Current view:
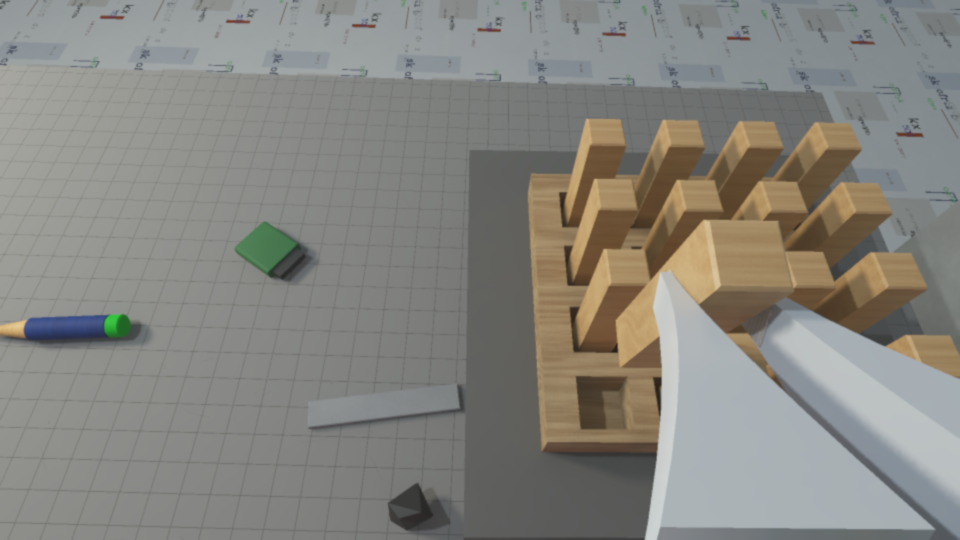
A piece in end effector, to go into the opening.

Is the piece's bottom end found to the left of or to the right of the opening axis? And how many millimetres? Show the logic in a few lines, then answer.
Bottom at [641, 344], opening at [604, 402]
Gap along the axis ≈ 68.7 mm
Pushed straight in, it lands at [600, 400]
Its miss has a component of 4.0 px to the left
Scale that way ≈ 2.12 px/mm
Offset = 4.0 / 2.12 = 1.9 mm
=> Left, 1.9 mm

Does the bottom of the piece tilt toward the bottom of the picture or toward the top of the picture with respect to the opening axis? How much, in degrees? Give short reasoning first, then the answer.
Bottom at [641, 344]
50 mm back along its center line: [694, 299]
If it were straight, that would be at [690, 276]
The difference has a component of 22.7 px toward the bottom of the picture
At about 3.25 px/mm, that's 22.7 / 3.25 = 7.0 mm
Its upper end leans asin(7.0 / 50) = 8° that way, so its bottom points toward the top of the picture
=> Up, 8°
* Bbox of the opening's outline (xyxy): [575, 376, 635, 429]
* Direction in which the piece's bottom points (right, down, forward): [-0.02, 0.38, 0.92]
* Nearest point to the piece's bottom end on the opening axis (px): [646, 346]
